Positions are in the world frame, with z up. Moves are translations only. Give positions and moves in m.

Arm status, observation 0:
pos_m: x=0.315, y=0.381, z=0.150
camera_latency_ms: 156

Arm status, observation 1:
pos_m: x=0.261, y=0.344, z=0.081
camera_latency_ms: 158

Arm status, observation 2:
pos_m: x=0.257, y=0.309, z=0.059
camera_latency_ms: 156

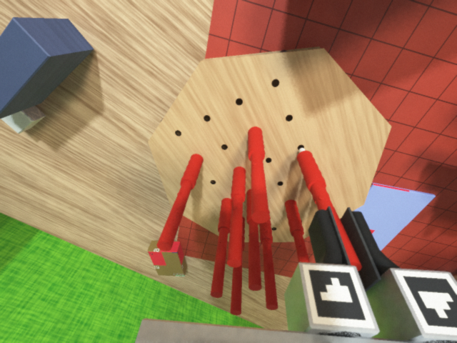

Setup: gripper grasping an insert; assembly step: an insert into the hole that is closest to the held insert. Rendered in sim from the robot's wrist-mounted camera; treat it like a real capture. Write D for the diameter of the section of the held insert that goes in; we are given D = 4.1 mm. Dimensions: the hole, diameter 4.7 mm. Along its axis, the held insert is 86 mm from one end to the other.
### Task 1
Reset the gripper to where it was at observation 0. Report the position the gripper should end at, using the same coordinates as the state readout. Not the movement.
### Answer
x=0.315, y=0.381, z=0.150
